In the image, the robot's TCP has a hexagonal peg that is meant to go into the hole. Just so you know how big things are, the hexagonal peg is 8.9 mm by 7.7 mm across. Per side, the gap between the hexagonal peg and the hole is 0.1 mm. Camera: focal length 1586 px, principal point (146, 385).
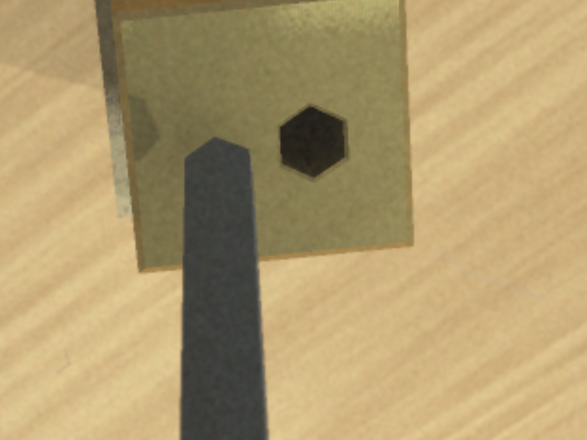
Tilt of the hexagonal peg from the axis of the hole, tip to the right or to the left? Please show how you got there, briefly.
Tip at (219, 170)
50 mm back along its center line: (224, 412)
If it were straight, that would be at (257, 304)
The difference has a component of 28.9 px to the left
At about 10.86 px/mm, that's 28.9 / 10.86 = 2.7 mm
Its back end leans asin(2.7 / 50) = 3° that way, so its tip points to the right
=> Right
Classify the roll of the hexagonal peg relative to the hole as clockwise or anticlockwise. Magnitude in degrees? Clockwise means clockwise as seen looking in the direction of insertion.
Anticlockwise, 4°
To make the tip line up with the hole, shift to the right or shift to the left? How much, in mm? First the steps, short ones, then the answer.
Tip at (219, 170), hole at (312, 143)
Gap along the axis ≈ 9.3 mm
Pushed straight in, it lands at (214, 152)
Its miss has a component of 97.8 px to the left
Scale that way ≈ 7.99 px/mm
Offset = 97.8 / 7.99 = 12.2 mm
=> Right, 12.2 mm
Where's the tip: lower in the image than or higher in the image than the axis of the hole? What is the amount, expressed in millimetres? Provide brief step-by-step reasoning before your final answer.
Tip at (219, 170), hole at (312, 143)
Gap along the axis ≈ 9.3 mm
Pushed straight in, it lands at (214, 152)
Its miss has a component of 8.3 px toward the bottom of the picture
Scale that way ≈ 7.88 px/mm
Offset = 8.3 / 7.88 = 1.1 mm
=> Lower, 1.1 mm
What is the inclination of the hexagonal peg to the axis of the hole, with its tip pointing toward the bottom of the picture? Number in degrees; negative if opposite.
-13
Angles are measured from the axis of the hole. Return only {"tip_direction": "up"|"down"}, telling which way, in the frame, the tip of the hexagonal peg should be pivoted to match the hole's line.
{"tip_direction": "down"}
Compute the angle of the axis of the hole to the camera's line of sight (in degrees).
15°
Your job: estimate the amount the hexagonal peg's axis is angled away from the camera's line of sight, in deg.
27°
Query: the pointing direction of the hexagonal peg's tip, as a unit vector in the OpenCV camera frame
[0.03, -0.57, 0.82]
